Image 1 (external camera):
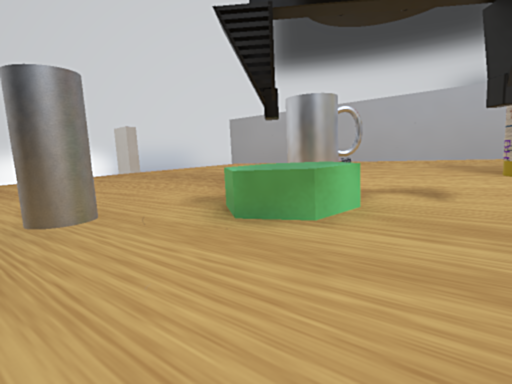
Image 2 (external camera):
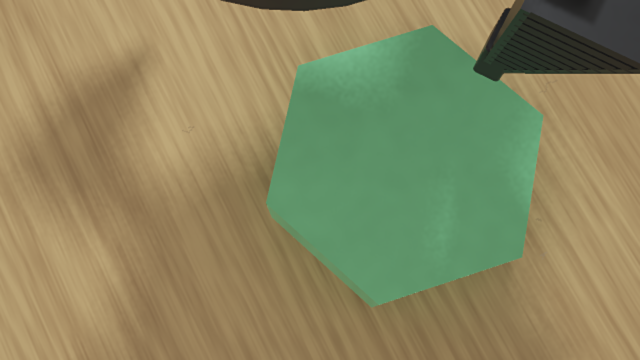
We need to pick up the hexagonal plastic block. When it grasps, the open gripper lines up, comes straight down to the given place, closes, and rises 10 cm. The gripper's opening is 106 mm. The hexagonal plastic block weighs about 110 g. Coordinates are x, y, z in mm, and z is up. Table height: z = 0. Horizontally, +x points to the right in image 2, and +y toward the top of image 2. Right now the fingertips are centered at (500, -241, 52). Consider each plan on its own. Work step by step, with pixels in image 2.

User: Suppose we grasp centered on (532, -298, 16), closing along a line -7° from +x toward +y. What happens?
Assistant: Open fingertips: (235, 174) and (584, 218)
Their height above the table: 16 mm
Way in: clear.
The fingers overlap it by 9 mm from their tips.
Width at the pads: 74 mm
Once gripped, the pads press on it head-on.
Weight: about 110 g
Center of mass: (401, 168), 9 mm horizontally from the middle of where it's gripped
The pads can hold that.
Answer: It's held firmly, and lifts cleanly.

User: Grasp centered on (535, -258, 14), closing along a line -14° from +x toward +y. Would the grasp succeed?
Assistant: Open fingertips: (253, 38) and (579, 113)
Their height above the table: 14 mm
Way in: clear.
The fingers overlap it by 12 mm from their tips.
They meet a corner or a slope.
That's too steep for friction to hold.
Answer: No.
